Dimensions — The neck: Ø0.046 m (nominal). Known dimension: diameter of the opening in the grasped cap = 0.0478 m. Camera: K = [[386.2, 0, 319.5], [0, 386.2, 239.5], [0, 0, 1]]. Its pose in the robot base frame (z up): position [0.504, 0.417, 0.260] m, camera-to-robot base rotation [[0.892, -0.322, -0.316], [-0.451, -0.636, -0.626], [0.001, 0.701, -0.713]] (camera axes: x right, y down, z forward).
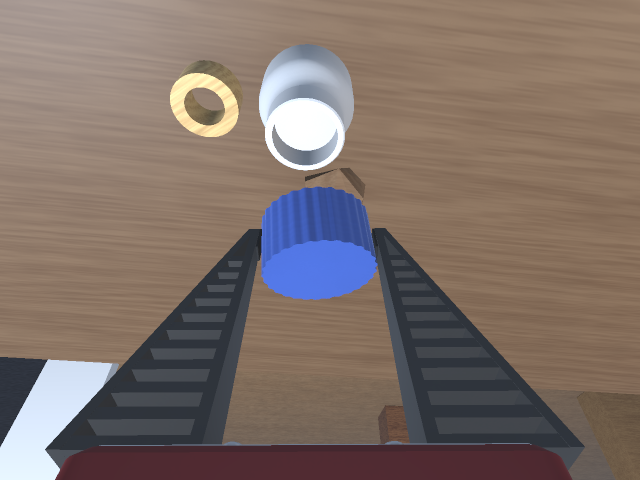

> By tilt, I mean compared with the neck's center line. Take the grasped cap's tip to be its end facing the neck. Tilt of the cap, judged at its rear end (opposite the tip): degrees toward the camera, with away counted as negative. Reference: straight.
-10°

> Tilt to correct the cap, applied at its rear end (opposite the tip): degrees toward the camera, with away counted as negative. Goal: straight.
10°

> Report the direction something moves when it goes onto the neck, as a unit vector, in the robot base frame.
[0.00, 0.00, -1.00]

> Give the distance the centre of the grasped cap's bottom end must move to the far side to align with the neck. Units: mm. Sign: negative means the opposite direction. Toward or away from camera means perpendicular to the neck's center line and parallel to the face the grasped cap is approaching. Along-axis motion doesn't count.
-12

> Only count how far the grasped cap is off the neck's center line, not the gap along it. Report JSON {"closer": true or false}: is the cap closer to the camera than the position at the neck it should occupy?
{"closer": false}

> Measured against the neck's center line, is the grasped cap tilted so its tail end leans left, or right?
Right

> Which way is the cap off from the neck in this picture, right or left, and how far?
Right, 7 mm

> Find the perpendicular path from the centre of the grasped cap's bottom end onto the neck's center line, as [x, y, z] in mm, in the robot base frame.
[0.3, 14.0, 0.0]

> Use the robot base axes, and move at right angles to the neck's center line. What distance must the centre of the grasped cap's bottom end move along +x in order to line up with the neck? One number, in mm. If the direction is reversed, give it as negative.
0
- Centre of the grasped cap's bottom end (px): (314, 222)
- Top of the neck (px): (305, 137)
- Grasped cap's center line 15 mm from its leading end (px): (317, 248)
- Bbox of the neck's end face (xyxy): [266, 100, 343, 169]
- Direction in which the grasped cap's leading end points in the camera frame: [-0.09, -0.81, 0.58]
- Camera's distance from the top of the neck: 22.9 cm
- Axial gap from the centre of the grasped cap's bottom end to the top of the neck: 59 mm
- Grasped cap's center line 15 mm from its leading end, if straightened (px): (314, 244)
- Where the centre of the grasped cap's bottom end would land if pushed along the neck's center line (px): (315, 156)
